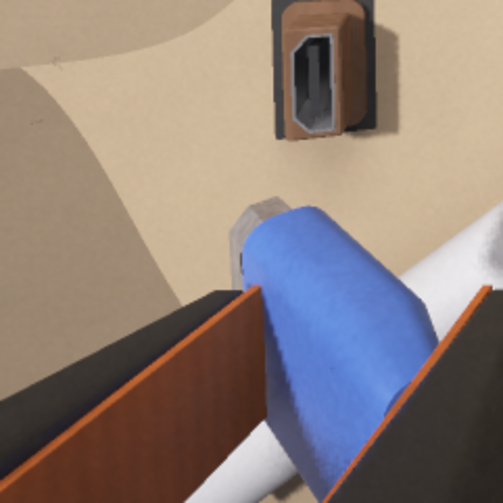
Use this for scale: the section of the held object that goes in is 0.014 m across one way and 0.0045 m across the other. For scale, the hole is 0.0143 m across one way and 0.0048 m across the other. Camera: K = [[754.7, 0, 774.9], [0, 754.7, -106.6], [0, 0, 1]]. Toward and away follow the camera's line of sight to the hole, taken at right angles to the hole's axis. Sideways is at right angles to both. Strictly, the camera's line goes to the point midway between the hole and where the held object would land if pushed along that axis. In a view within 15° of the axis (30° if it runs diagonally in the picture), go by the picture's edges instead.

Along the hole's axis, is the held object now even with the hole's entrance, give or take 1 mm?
no
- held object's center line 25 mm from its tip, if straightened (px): [169, 442]
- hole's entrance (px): [313, 84]
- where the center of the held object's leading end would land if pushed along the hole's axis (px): [321, 132]
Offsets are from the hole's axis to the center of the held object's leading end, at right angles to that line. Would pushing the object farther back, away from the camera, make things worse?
Yes
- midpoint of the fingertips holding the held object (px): [375, 350]
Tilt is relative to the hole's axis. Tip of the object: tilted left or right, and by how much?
Left by 27°
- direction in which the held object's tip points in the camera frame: [-0.78, -0.10, 0.62]
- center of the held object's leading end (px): [255, 266]
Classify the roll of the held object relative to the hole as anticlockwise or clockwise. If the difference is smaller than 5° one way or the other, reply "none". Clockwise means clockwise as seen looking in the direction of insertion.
none
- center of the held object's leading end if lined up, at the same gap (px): [243, 197]
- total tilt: 29°
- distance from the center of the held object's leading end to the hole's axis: 0.0077 m
